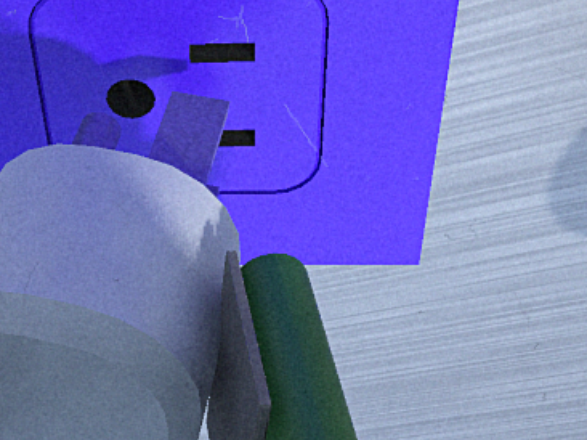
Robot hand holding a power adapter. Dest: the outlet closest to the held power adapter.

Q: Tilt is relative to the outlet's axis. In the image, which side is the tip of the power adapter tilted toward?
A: Right
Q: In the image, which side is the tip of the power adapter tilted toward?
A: Right
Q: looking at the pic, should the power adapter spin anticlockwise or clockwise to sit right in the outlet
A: anticlockwise
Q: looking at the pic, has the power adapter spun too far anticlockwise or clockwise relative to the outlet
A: clockwise
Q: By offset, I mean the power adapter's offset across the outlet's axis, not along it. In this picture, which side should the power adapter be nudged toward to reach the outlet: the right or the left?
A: It should be nudged toward the right.
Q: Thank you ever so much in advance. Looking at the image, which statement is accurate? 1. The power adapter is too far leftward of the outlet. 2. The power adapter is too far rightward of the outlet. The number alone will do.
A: 1
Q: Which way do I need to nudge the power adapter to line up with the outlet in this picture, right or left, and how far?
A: Right, 2.8 mm
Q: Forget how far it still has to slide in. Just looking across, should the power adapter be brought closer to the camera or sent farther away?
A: farther away
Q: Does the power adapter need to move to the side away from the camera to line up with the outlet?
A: Yes
